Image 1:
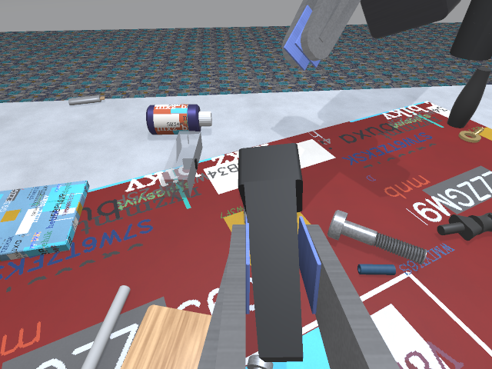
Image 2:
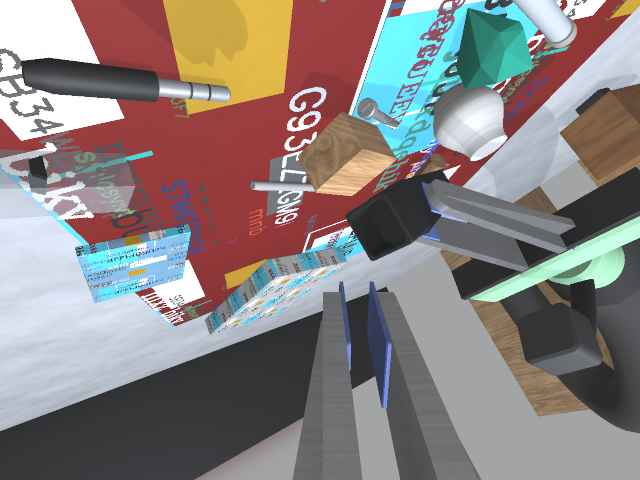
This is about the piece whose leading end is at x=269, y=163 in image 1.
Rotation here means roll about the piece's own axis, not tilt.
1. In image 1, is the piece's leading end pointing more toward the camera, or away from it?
away
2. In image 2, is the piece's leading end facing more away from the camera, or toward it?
toward
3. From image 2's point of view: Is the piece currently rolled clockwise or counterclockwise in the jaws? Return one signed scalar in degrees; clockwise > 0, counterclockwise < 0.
9
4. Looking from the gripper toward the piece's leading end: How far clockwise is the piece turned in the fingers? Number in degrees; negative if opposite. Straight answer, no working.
-9
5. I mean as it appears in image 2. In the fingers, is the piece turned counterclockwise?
no
